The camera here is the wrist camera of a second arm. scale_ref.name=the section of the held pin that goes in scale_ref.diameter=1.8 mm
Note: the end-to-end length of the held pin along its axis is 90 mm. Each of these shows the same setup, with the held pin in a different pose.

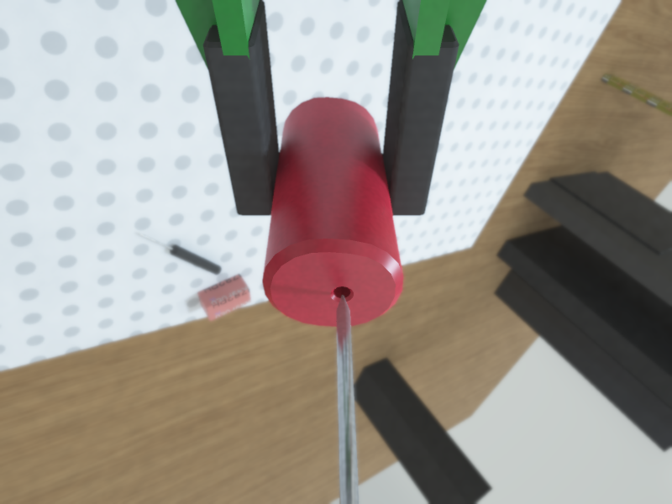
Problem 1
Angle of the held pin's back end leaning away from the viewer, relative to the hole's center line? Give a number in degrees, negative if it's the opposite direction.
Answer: 0
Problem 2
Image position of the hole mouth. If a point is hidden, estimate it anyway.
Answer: (342, 294)
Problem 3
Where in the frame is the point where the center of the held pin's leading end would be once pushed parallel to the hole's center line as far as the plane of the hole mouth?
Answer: (342, 294)

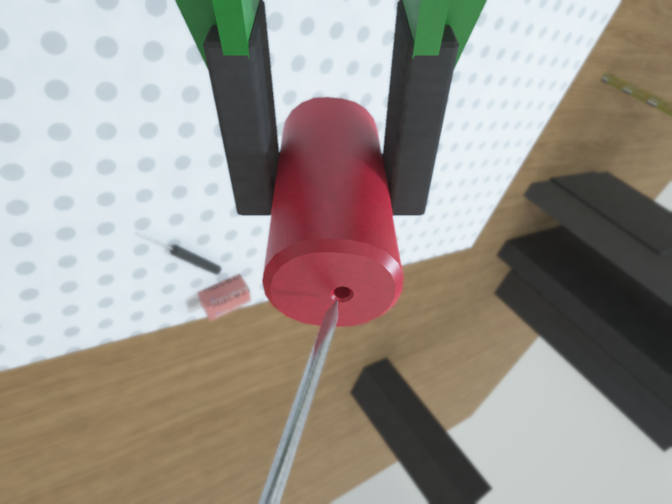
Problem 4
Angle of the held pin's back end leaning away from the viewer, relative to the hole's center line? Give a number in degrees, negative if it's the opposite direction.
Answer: -1
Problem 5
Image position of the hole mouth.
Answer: (342, 294)
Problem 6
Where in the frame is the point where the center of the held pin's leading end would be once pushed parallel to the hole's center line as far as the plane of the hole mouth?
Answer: (336, 297)
